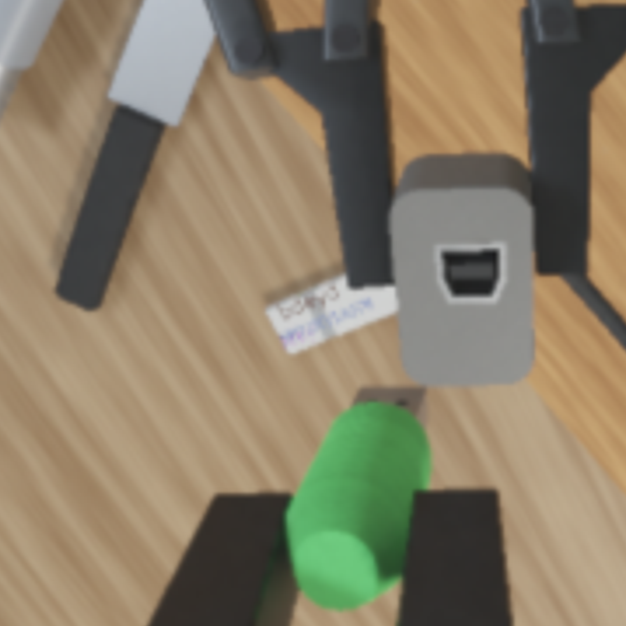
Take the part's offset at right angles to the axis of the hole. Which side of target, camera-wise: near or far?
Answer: Far.
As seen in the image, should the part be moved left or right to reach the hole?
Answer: Right
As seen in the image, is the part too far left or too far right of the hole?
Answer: Too far left
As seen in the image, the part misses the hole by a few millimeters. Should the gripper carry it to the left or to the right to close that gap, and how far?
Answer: To the right, 8 mm
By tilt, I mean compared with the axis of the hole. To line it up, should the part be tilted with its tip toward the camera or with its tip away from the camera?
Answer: Tilt it 11° with its tip toward the camera.
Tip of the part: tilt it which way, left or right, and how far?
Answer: 4° to the left
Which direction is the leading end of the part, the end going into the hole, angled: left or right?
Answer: right
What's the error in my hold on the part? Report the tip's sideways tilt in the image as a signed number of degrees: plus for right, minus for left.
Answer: 4°
